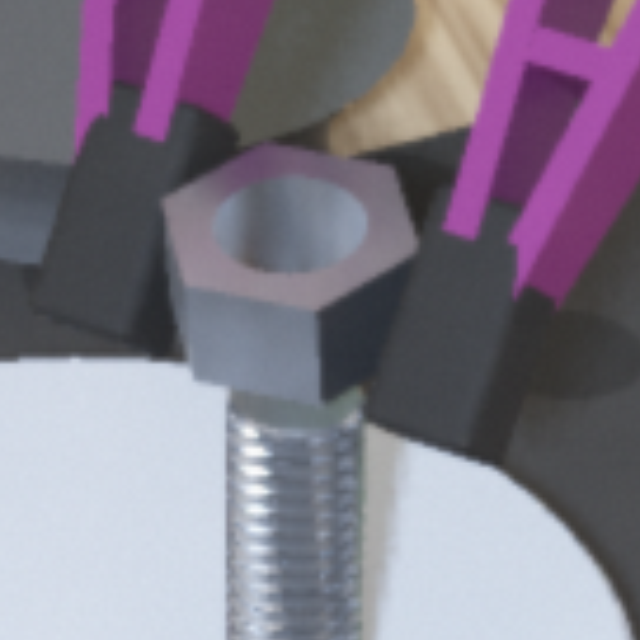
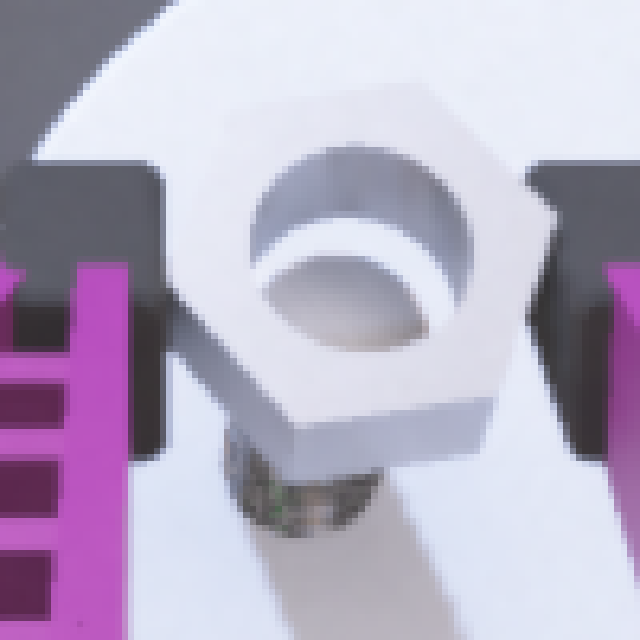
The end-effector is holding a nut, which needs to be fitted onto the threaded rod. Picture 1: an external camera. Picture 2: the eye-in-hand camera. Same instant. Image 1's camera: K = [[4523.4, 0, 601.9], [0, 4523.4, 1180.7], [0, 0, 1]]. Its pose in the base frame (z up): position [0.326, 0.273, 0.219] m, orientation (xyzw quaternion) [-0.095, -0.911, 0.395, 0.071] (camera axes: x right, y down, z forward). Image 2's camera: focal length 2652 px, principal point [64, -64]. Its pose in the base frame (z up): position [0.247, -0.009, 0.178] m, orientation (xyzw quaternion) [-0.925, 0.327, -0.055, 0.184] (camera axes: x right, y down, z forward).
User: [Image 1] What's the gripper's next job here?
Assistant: Tilt the nut's back end 3° right and 7° away from the camera, pivoting on its bottom. Then guide it straight on.
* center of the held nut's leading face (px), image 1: [296, 324]
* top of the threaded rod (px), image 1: [296, 394]
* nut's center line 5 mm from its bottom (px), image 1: [292, 266]
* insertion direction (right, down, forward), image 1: [-0.05, 0.73, 0.68]
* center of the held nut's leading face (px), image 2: [349, 315]
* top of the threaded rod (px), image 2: [338, 341]
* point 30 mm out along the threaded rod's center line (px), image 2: [395, 167]
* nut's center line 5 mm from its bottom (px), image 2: [356, 276]
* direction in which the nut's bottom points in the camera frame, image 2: [0.03, 0.50, 0.87]
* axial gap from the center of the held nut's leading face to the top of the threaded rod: 6 mm
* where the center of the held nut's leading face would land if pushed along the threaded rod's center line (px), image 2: [340, 342]
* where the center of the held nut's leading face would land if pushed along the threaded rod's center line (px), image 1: [295, 394]
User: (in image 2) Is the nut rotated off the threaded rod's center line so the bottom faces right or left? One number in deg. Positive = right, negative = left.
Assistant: 1
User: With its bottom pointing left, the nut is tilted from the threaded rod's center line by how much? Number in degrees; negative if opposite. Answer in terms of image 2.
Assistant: -1
